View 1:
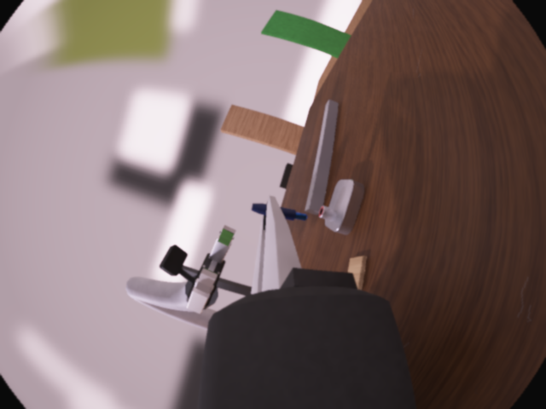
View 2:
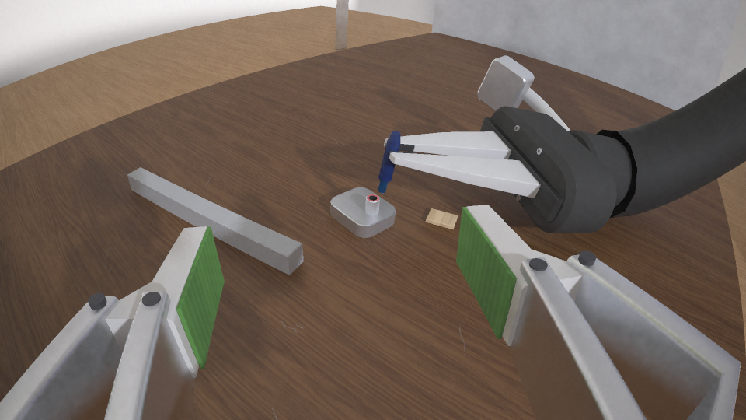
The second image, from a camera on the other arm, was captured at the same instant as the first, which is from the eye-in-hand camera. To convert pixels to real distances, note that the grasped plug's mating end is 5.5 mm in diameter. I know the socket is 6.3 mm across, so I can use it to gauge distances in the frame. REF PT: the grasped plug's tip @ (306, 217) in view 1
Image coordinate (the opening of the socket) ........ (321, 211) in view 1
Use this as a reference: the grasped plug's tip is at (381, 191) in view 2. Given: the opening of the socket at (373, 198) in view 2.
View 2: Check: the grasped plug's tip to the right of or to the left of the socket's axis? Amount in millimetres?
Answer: right, 5.6 mm

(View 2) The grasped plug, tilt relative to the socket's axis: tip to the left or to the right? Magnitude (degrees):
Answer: left, 7.2°

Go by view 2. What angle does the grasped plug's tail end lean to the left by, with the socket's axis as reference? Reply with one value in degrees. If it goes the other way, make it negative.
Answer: -7.2

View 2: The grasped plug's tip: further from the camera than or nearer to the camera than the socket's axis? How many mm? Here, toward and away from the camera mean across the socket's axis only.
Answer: nearer, 6.6 mm

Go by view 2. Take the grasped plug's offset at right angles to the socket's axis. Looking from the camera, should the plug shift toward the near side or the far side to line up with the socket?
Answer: Far side
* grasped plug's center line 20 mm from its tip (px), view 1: (283, 213)
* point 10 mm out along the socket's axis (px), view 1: (310, 207)
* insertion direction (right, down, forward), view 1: [0.95, 0.30, 0.07]
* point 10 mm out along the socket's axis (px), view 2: (374, 186)
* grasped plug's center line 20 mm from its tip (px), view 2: (387, 167)
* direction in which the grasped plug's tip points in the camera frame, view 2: [-0.19, 0.79, 0.58]
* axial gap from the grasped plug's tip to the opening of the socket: 10.4 mm
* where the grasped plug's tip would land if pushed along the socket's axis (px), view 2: (380, 203)
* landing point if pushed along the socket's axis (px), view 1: (317, 221)
